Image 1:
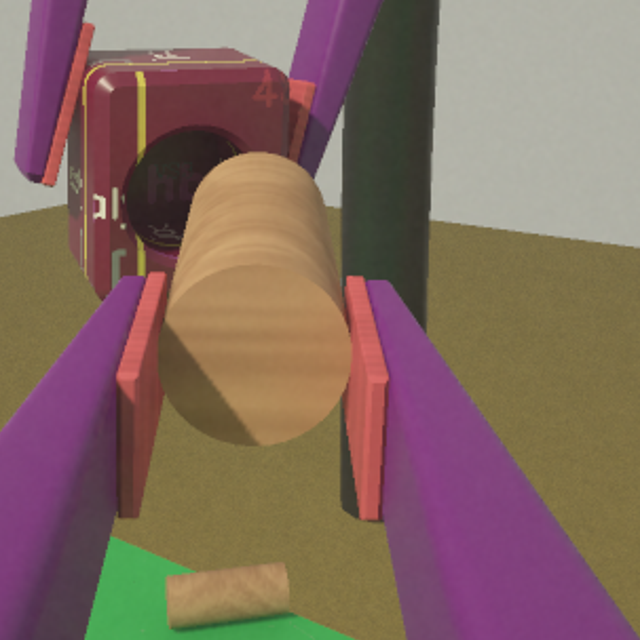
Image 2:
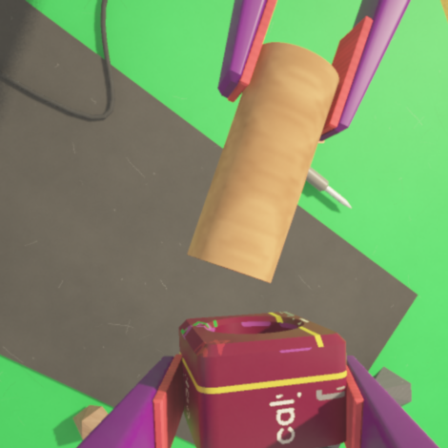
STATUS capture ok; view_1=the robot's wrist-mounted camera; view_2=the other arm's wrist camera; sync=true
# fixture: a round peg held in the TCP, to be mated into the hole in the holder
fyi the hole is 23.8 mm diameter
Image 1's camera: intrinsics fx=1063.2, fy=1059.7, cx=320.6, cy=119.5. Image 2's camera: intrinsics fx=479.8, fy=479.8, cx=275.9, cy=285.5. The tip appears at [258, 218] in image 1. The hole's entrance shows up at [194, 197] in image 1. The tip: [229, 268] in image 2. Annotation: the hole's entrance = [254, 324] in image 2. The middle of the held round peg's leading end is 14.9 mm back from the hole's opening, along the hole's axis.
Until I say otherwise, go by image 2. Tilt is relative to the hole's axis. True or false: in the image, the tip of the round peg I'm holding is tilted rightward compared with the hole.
False

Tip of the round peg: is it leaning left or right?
Left.

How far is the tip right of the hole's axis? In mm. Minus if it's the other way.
-6.1

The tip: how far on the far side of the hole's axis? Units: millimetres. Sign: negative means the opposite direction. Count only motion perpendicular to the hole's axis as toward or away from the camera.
-1.6

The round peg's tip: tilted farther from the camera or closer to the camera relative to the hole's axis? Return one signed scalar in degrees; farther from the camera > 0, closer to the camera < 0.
-4

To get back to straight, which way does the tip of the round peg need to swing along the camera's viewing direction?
Away from the camera

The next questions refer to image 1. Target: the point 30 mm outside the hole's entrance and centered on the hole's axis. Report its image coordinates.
[253, 252]

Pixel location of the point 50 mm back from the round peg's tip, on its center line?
[255, 340]

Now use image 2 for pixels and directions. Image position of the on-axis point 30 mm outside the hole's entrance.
[251, 209]

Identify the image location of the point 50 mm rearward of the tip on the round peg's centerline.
[291, 85]

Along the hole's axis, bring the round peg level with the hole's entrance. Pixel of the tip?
[231, 326]

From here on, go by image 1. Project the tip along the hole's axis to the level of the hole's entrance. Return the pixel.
[229, 194]

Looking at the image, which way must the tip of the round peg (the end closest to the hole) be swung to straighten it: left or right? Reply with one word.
left

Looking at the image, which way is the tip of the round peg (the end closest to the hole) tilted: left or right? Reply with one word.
right
